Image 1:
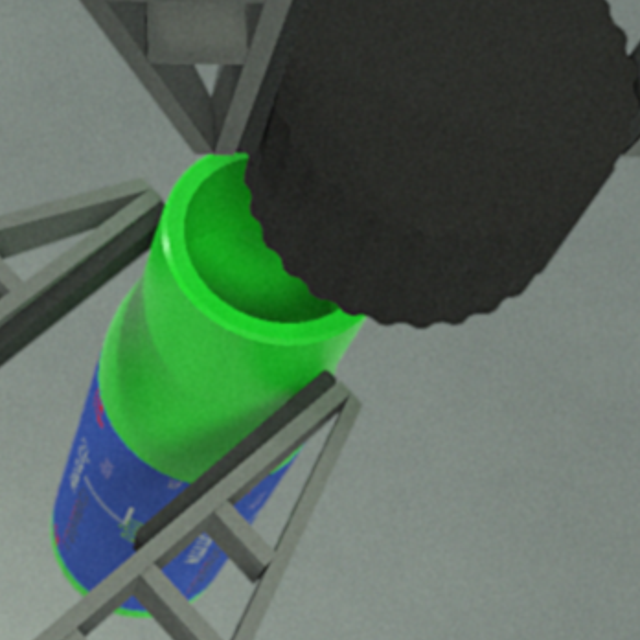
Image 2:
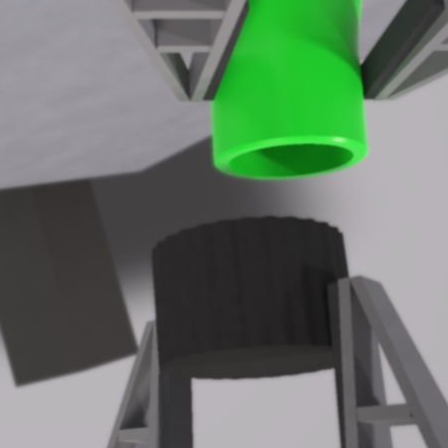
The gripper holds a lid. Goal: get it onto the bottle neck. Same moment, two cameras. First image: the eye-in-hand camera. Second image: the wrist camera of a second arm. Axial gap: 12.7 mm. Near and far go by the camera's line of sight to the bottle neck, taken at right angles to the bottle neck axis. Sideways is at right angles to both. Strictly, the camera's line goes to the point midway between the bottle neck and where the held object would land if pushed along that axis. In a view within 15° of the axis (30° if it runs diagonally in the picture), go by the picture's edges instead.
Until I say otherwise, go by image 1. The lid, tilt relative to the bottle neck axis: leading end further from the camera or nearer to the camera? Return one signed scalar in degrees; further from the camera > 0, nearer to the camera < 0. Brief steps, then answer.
If it were straight, the lid would be seen about 37° from end-on
It's seen about 30° from end-on
Its back end leans 37 - 30 = 7° nearer to the camera, so its leading end points further from the camera
Final answer: 7
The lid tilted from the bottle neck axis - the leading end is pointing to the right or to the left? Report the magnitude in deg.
right, 4°
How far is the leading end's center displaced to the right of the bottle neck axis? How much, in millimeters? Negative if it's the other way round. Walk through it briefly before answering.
Leading end at [406, 178], bottle neck at [278, 237]
Gap along the axis ≈ 12.7 mm
Pushed straight on, it lands at [368, 243]
Its miss has a component of 82.2 px to the right
Scale that way ≈ 9.8 px/mm
Offset = 82.2 / 9.8 = 8.4 mm
Final answer: 8.4
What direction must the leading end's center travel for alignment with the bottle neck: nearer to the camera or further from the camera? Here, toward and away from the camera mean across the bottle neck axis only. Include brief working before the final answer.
Image 1: leading end at [406, 178], bottle neck at [278, 237]
Image 2: leading end at [245, 247], bottle neck at [289, 161]
Let g be the gap along the axis, d the offset away from image 1's camera, and s the offset to the right in image 1
s ≈ 8.4 mm
In image 1 it looks 10.3 mm out along the axis: 0.54 g + 0.84 d - 0.04 s = 10.3
In image 2 it looks 13.6 mm out along the axis: 0.97 g + 0.26 d + 0.02 s = 13.6
Solving: g = 12.6 mm, d = 4.5 mm
Final answer: nearer
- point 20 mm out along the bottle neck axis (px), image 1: [329, 128]
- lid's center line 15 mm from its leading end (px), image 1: [442, 97]
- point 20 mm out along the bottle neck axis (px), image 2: [298, 285]
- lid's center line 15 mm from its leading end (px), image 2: [254, 337]
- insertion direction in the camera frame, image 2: [-0.01, -0.98, 0.21]
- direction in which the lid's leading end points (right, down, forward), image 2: [-0.03, -0.94, 0.34]
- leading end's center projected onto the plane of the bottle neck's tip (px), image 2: [241, 173]
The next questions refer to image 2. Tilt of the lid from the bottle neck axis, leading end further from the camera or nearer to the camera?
further
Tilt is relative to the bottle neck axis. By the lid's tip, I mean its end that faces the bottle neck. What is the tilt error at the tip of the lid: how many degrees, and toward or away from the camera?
7° away from the camera
